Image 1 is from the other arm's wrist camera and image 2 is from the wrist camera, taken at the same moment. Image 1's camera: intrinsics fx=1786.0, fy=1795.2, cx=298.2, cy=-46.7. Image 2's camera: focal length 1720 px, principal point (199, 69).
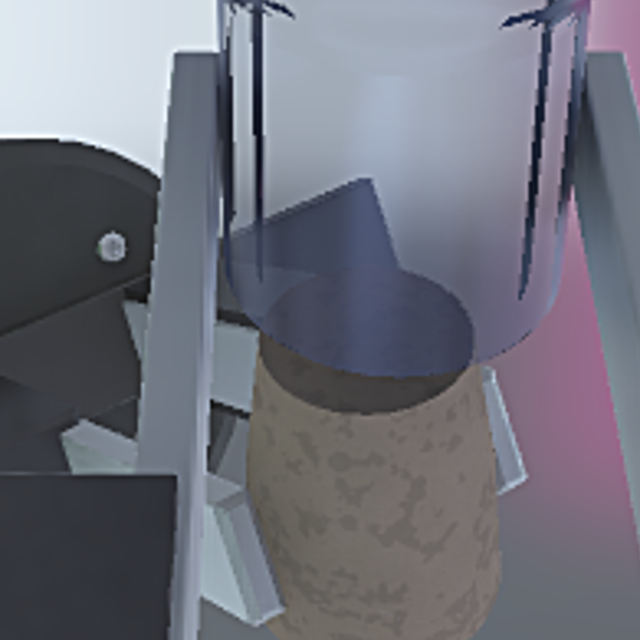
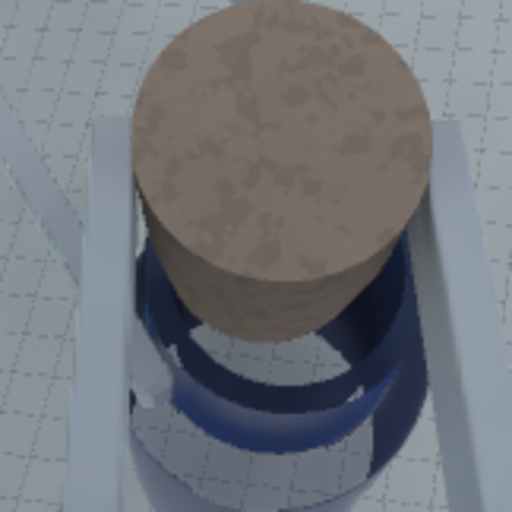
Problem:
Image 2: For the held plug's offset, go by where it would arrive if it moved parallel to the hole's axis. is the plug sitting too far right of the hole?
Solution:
no

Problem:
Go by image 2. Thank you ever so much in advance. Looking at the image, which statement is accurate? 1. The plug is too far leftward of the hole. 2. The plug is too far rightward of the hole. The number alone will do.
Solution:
1

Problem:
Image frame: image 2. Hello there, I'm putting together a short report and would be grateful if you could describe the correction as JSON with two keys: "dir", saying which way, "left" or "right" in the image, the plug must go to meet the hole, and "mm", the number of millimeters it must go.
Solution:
{"dir": "right", "mm": 3.1}

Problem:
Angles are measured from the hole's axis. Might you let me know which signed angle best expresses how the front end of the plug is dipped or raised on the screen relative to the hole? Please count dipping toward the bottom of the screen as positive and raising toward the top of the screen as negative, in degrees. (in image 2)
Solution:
+4°

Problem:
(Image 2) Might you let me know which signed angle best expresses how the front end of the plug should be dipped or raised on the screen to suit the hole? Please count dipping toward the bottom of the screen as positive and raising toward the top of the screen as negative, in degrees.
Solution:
-4°

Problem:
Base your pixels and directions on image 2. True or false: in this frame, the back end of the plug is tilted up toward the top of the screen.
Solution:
True
